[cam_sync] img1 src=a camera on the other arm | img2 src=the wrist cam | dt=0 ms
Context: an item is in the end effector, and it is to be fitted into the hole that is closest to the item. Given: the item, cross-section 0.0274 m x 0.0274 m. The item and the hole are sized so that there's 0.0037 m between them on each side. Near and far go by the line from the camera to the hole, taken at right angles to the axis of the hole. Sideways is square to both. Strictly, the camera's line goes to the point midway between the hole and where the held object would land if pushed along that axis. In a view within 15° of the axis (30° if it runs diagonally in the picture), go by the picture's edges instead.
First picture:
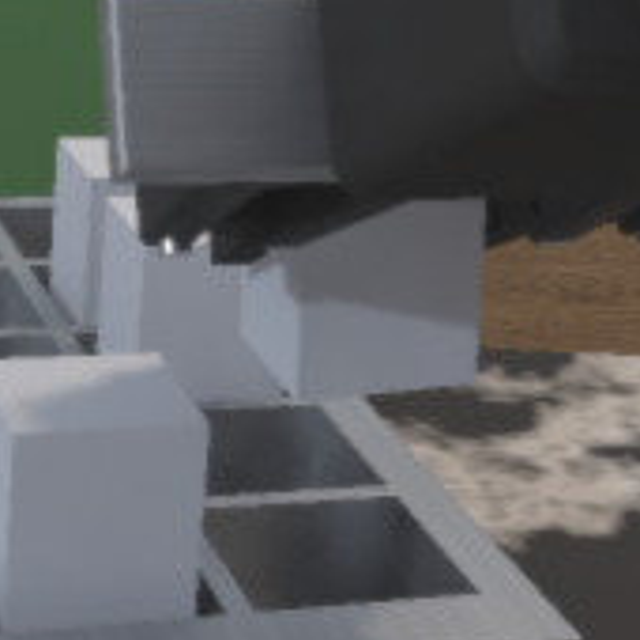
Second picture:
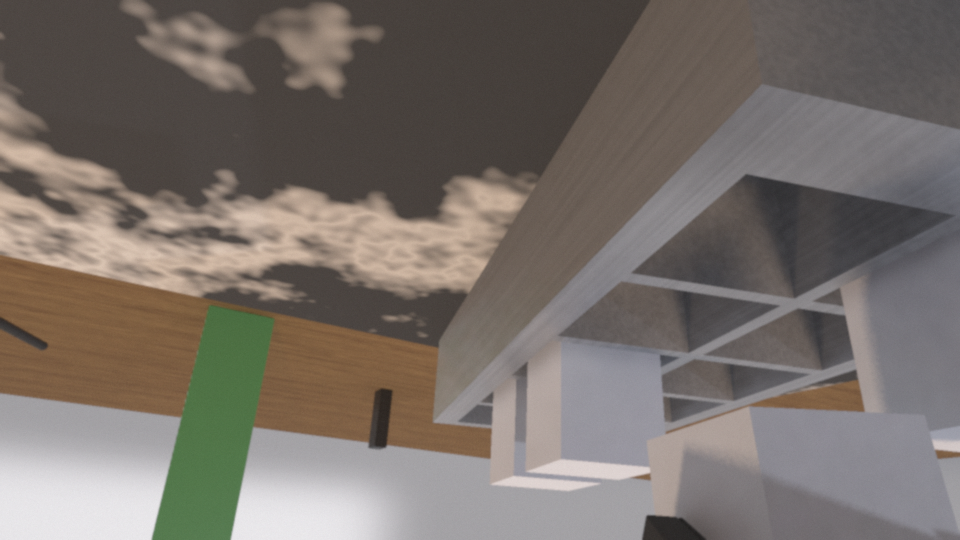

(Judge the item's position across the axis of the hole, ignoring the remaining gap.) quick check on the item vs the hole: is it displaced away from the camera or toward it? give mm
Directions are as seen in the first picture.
away from the camera, 4.3 mm
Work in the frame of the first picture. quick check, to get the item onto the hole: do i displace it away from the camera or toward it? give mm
toward the camera, 4.3 mm
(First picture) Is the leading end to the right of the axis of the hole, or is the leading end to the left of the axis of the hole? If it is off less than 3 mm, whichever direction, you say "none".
none
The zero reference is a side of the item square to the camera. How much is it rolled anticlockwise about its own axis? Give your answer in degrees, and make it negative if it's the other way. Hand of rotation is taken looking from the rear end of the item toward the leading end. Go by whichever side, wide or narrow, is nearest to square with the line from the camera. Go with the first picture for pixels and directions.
20.7
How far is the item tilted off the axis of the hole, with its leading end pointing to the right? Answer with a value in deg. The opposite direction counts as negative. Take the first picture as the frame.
3.0
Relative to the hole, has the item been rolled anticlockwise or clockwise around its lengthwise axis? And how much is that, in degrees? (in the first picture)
0.0°
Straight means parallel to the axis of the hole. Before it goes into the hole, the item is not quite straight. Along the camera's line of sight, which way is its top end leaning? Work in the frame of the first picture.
Toward the camera
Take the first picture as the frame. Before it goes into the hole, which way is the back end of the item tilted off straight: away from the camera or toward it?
The back end is tilted 1.7° toward the camera.
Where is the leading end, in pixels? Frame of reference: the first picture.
(355, 357)
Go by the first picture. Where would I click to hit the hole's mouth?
(330, 550)
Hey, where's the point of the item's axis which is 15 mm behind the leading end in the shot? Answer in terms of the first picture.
(358, 262)
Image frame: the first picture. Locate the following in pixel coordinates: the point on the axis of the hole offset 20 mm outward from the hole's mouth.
(342, 426)
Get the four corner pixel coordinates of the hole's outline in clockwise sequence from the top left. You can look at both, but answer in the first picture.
(187, 509), (396, 495), (481, 593), (255, 612)
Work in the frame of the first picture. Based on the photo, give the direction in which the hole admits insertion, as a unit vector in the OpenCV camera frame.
[-0.09, 0.95, 0.28]
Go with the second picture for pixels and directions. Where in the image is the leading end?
(772, 429)
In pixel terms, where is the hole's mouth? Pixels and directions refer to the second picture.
(774, 247)
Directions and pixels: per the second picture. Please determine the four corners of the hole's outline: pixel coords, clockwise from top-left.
(630, 273), (746, 173), (956, 215), (794, 298)
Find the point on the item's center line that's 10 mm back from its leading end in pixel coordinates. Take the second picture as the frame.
(785, 499)
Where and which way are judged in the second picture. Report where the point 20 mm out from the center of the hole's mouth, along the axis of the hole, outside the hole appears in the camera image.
(793, 364)
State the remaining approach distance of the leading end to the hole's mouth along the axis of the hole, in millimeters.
29.4 mm
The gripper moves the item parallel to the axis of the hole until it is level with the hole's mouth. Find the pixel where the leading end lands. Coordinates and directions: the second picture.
(747, 254)
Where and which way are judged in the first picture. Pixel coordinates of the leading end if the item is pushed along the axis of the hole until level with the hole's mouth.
(337, 538)
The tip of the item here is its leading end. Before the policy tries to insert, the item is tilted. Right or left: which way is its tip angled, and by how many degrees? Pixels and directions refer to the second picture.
Left, 2.9 degrees
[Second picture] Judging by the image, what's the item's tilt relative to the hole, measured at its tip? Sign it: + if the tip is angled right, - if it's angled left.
-2.9°
